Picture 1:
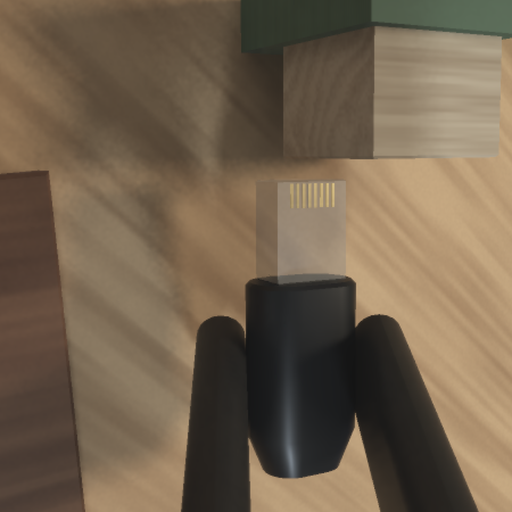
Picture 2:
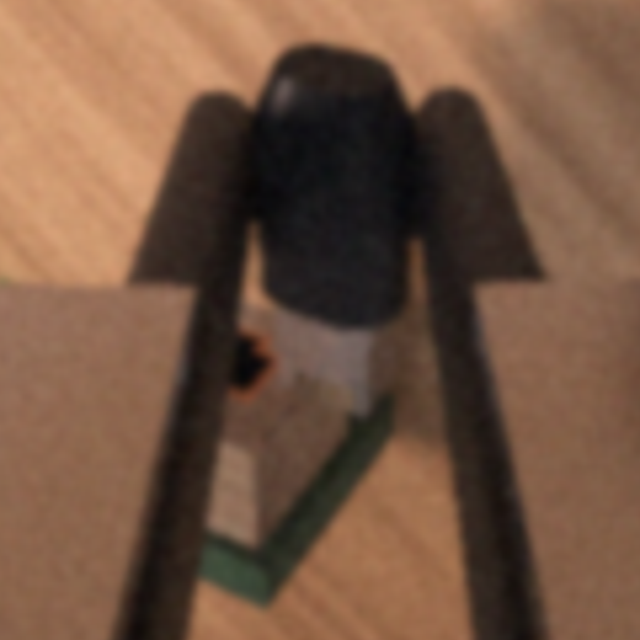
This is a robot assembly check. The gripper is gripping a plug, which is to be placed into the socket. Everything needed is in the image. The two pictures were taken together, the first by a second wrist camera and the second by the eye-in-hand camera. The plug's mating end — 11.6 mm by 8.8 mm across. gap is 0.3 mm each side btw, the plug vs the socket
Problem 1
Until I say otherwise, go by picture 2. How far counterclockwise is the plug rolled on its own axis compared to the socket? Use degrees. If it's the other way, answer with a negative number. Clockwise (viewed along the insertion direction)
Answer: 2

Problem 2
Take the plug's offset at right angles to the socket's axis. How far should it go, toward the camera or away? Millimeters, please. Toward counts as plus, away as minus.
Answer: -8 mm

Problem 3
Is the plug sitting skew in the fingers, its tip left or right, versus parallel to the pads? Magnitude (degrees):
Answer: 0°
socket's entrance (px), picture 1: (387, 158)
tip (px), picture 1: (300, 179)
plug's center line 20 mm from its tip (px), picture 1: (300, 312)
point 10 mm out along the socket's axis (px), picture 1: (386, 221)
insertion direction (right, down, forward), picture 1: [-0.01, -0.99, -0.11]
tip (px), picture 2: (334, 384)
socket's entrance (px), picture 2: (219, 360)
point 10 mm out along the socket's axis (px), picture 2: (215, 300)
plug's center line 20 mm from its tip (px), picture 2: (334, 256)
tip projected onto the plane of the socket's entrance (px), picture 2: (334, 402)
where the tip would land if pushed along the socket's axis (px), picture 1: (300, 159)
